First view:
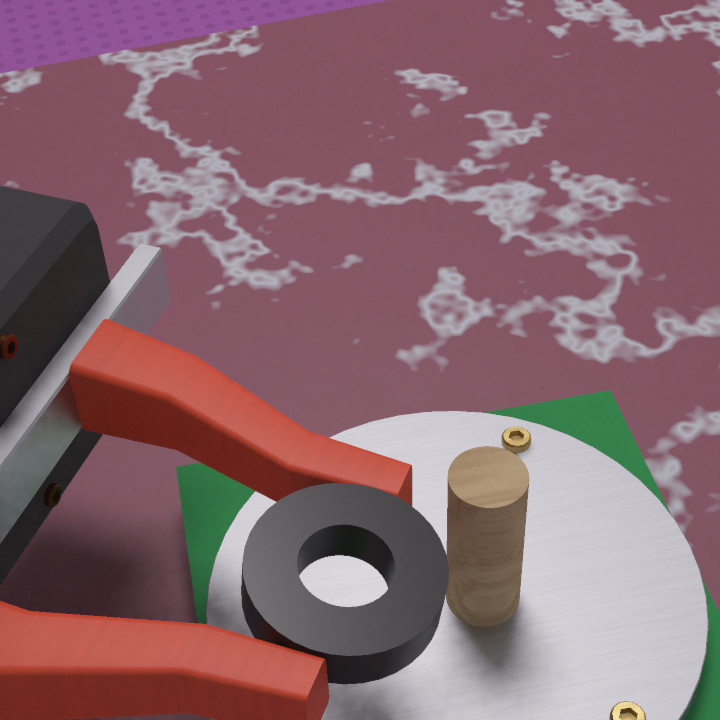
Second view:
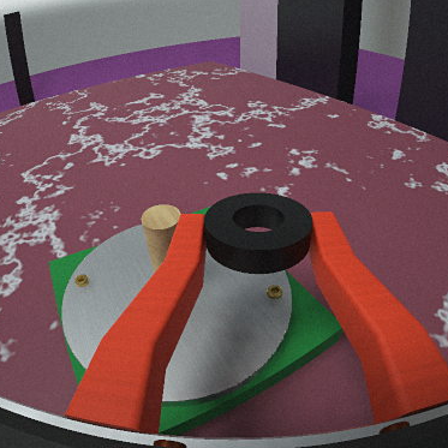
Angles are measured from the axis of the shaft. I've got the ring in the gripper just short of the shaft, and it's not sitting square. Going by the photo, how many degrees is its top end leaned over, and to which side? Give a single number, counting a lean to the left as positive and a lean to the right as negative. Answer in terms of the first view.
-7.3°

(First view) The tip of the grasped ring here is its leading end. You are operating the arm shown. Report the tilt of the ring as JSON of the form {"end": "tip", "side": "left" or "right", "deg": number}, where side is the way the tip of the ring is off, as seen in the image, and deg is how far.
{"end": "tip", "side": "left", "deg": 7.3}

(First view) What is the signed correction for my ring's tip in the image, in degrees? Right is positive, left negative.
7.3°

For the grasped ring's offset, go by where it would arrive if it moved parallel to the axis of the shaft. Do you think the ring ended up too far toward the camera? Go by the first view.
Yes

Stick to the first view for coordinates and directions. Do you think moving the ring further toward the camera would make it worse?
Yes

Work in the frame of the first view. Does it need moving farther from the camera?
Yes.

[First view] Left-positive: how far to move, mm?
-26.8 mm

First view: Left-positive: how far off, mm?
26.8 mm

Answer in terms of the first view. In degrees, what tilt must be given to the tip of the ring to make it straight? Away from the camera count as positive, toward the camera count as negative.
-2.2°

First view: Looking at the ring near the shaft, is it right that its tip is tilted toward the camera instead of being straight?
No

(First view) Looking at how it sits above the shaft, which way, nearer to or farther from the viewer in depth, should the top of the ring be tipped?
Away from the viewer
